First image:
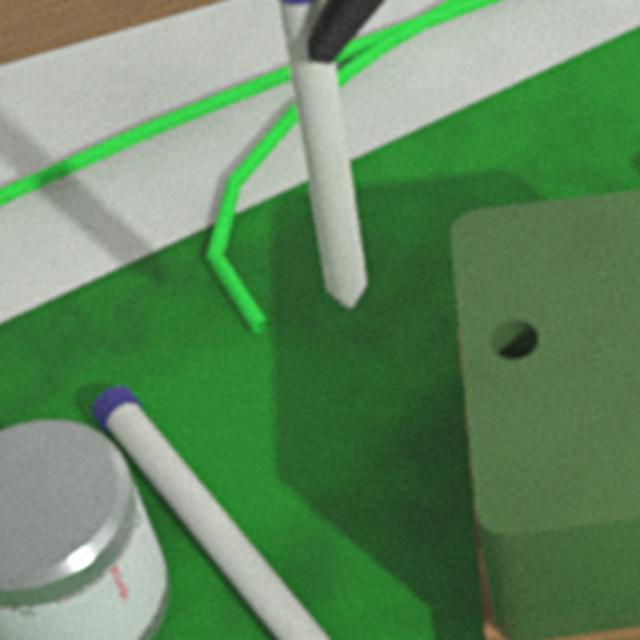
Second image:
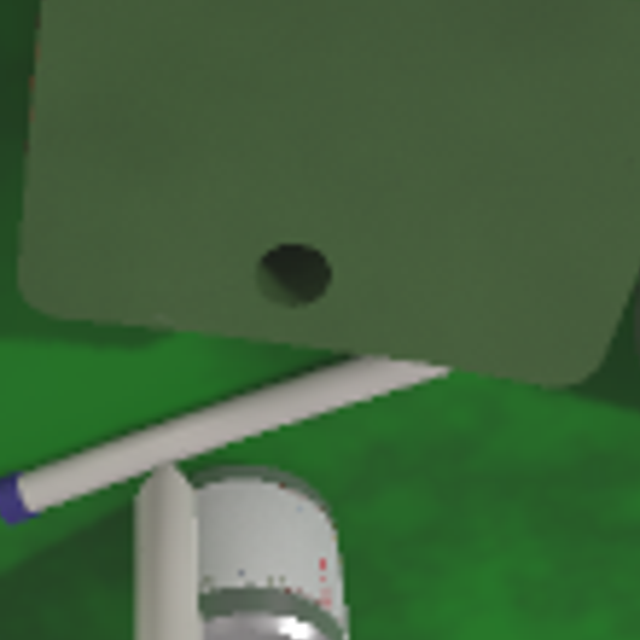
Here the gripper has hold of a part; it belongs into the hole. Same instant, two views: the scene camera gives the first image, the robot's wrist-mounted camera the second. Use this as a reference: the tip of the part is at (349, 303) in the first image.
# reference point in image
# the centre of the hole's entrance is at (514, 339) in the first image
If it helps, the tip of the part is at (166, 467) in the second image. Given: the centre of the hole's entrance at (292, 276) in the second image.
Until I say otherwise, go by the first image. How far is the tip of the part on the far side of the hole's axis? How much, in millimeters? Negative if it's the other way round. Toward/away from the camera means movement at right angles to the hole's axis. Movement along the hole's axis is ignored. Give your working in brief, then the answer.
The first image: tip at (349, 303), hole at (514, 339)
The second image: tip at (166, 467), hole at (292, 276)
Let g be the gap along the axis, d the offset away from the first image's camera, and s the offset to the right in the first image
s ≈ -32.5 mm
In the first image it looks 11.7 mm out along the axis: 0.58 g + 0.82 d + 0.05 s = 11.7
In the second image it looks -21.4 mm across the axis (right is positive): -0.97 d + 0.22 s = -21.4
Solving: g = 2.2 mm, d = 14.7 mm
Answer: 14.7
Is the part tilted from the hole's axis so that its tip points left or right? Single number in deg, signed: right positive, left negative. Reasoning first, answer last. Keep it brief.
Tip at (349, 303)
50 mm back along its center line: (325, 149)
If it were straight, that would be at (315, 149)
The difference has a component of 9.3 px right
At about 5.33 px/mm, that's 9.3 / 5.33 = 1.7 mm
Its tail end leans asin(1.7 / 50) = 2° that way, so its tip points left
Answer: -2
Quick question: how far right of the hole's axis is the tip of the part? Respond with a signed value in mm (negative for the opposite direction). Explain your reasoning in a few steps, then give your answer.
Tip at (349, 303), hole at (514, 339)
Gap along the axis ≈ 3.0 mm
Pushed straight in, it lands at (351, 312)
Its miss has a component of 156.6 px left
Scale that way ≈ 4.82 px/mm
Offset = 156.6 / 4.82 = 32.5 mm
Answer: -32.5
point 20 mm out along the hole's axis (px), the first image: (508, 282)
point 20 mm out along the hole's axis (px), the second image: (303, 360)
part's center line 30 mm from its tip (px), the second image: (167, 606)
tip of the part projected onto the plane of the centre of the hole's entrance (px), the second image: (166, 454)
